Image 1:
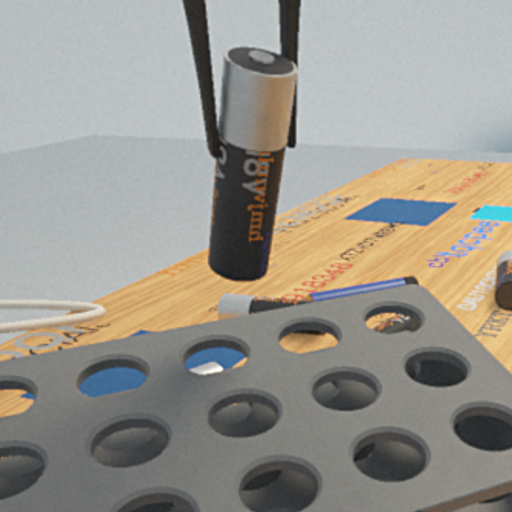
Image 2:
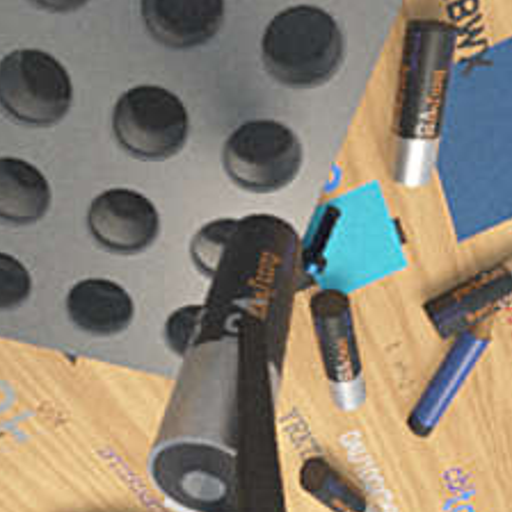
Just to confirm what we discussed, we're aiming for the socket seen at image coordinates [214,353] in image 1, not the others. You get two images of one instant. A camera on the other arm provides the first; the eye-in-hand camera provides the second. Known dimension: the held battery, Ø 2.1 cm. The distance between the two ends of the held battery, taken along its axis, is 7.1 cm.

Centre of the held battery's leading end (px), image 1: x=238, y=265
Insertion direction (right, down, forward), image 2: [0.00, -0.39, 0.92]
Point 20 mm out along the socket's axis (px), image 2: x=264, y=182
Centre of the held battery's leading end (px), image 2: x=264, y=244
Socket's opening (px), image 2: x=261, y=156
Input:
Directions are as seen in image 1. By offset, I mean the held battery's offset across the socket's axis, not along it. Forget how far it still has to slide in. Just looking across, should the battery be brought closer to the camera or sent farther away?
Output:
closer
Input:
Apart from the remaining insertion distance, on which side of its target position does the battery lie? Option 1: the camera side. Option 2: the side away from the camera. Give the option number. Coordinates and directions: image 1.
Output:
2
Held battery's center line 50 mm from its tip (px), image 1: x=253, y=128
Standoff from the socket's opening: 32.3 mm
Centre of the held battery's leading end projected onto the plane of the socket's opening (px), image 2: x=260, y=193
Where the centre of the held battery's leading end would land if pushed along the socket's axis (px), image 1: x=245, y=341
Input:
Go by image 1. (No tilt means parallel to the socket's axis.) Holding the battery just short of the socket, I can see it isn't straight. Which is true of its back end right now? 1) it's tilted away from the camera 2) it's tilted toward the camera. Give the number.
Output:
2
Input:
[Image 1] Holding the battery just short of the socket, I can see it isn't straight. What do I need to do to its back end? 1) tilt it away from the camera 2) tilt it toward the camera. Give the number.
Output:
1
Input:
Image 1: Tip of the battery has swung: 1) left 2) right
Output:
1
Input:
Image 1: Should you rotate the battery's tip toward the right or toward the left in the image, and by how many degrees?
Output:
Toward the right, 9°
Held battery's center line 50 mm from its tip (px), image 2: x=228, y=388
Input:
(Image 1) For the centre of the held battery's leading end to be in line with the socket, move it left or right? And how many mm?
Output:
Left, 11.5 mm
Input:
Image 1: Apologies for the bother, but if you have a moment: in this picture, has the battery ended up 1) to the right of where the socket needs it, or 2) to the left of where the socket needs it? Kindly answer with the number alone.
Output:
1
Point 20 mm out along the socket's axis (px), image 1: x=209, y=307
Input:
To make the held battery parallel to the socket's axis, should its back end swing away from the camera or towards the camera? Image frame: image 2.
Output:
Towards
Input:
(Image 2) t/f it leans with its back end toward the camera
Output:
false
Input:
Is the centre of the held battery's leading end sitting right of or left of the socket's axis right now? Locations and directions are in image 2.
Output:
Left
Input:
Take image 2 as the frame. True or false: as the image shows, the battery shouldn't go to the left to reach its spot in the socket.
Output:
True
